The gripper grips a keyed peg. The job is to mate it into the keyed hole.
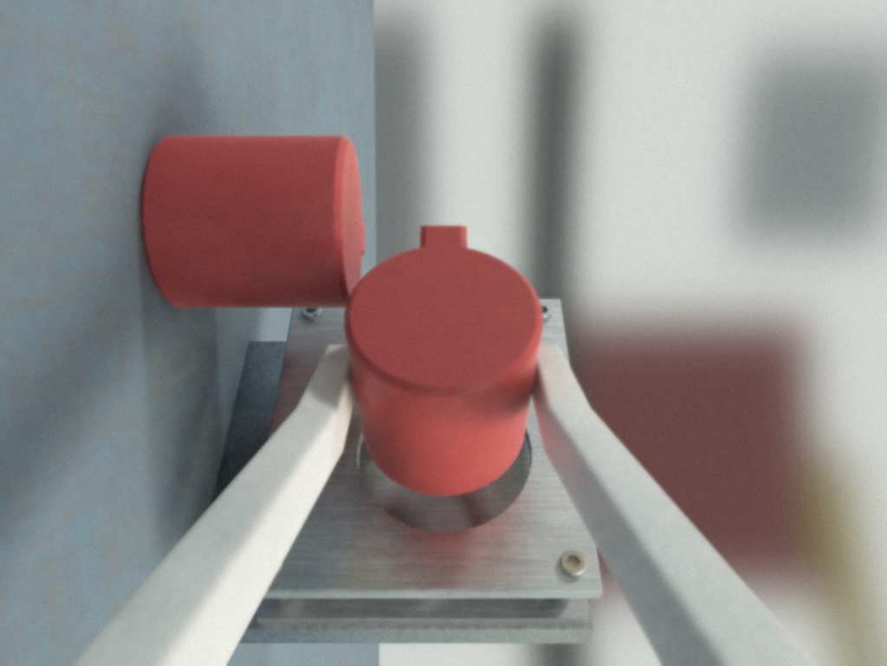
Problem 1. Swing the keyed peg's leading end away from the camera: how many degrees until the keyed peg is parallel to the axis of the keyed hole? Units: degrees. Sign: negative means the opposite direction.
-0.1
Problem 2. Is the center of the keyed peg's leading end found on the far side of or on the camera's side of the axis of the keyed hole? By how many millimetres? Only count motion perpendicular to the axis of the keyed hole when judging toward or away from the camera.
Far side, 2 mm
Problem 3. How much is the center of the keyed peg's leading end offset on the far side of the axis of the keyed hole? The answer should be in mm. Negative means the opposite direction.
2
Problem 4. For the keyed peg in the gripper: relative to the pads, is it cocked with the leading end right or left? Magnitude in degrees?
0.0°
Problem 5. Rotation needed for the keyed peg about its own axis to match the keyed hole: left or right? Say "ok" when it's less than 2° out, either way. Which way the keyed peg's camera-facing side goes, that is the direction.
ok
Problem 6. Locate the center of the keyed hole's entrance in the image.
(444, 449)
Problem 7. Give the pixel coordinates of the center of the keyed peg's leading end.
(443, 423)
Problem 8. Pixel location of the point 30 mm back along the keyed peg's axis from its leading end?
(443, 338)
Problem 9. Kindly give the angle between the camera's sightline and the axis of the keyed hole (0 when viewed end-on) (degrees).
30.1°
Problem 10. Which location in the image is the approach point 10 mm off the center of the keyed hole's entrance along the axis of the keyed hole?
(444, 425)
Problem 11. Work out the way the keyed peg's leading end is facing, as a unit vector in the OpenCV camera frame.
[0.00, 0.64, 0.77]
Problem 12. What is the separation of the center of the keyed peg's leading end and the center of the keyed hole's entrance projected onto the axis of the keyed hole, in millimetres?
7 mm
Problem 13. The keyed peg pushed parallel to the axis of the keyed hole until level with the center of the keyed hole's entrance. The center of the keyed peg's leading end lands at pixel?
(443, 440)
